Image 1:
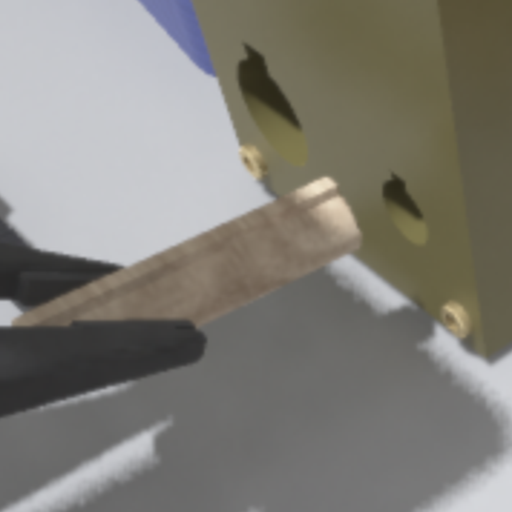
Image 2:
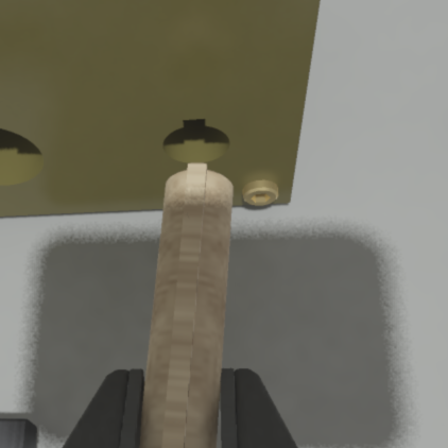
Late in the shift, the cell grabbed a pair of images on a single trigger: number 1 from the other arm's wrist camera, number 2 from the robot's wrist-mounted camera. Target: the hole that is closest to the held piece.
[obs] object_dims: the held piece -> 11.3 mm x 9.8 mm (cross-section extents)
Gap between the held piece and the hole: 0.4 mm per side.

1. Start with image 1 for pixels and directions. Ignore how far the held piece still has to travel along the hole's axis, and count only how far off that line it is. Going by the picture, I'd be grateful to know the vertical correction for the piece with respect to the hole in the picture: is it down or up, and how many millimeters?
Down, 3.7 mm

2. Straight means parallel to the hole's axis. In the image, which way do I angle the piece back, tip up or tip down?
Tip up

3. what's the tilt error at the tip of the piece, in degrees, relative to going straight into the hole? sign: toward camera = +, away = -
+4°

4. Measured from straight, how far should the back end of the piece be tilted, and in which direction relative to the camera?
4°, toward the camera

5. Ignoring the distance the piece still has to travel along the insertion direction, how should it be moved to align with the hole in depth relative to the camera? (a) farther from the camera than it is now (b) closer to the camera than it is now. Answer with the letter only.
a

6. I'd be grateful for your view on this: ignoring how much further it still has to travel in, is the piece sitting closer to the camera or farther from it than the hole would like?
closer

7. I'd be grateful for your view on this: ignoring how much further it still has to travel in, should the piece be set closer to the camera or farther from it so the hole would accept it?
farther
